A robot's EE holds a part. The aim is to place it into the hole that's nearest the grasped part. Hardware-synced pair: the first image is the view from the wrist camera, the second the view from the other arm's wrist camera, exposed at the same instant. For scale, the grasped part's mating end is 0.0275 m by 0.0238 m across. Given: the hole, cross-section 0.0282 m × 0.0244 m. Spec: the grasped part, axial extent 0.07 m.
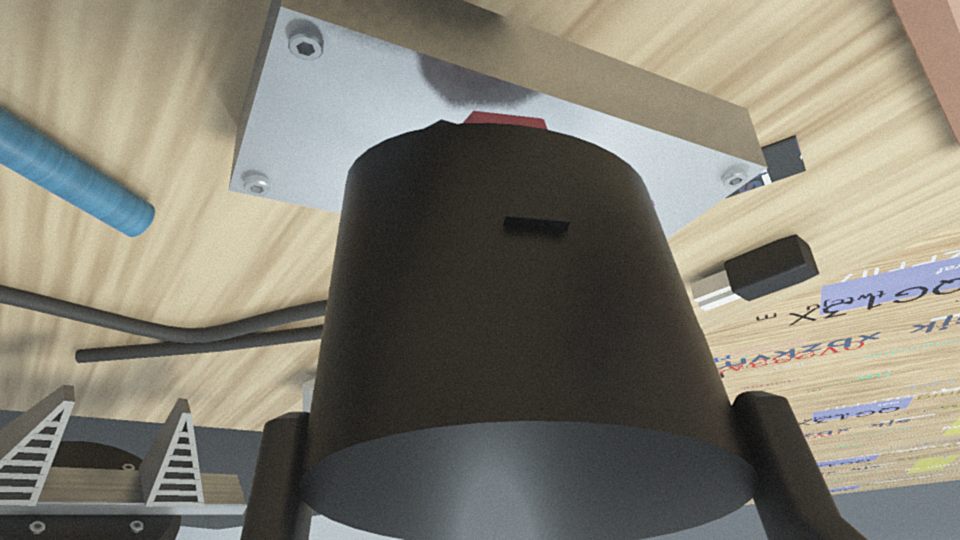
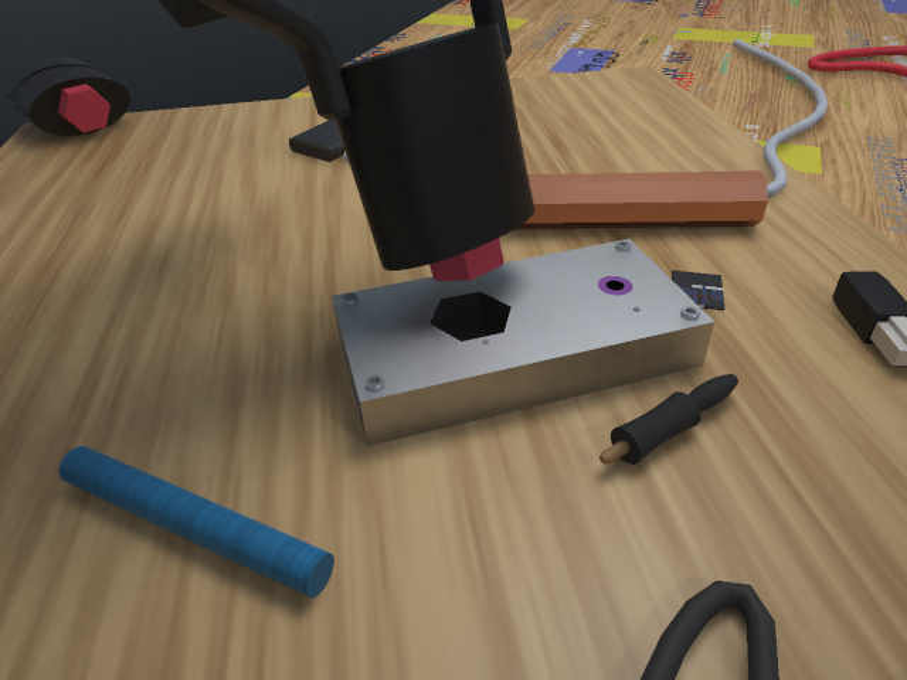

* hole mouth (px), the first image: (447, 161)
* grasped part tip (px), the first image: (497, 163)
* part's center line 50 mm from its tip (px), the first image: (521, 364)
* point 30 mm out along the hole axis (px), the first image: (454, 281)
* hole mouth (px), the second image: (471, 315)
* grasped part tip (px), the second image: (468, 266)
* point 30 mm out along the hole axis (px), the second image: (469, 234)
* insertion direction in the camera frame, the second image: [0.04, 0.78, 0.62]
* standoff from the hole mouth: 9.5 mm
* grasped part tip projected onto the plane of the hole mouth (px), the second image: (469, 289)
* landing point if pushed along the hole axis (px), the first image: (493, 126)

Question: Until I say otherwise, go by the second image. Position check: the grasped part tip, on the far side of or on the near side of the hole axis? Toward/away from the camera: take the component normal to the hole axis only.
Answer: far side

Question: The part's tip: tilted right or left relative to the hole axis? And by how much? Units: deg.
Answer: right, 12°

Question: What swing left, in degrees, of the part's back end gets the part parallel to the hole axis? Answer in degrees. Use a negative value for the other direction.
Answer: -12

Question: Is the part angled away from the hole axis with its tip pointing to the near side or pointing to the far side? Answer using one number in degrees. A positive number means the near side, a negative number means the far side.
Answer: 12

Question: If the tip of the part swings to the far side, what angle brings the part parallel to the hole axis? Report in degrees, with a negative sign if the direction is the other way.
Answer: 12

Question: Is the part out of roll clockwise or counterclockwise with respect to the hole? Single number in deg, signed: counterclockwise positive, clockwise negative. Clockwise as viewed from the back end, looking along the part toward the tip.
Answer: 17

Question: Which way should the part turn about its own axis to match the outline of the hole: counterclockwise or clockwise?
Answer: clockwise

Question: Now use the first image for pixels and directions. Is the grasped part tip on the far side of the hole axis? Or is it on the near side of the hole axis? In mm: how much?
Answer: near side, 10.6 mm
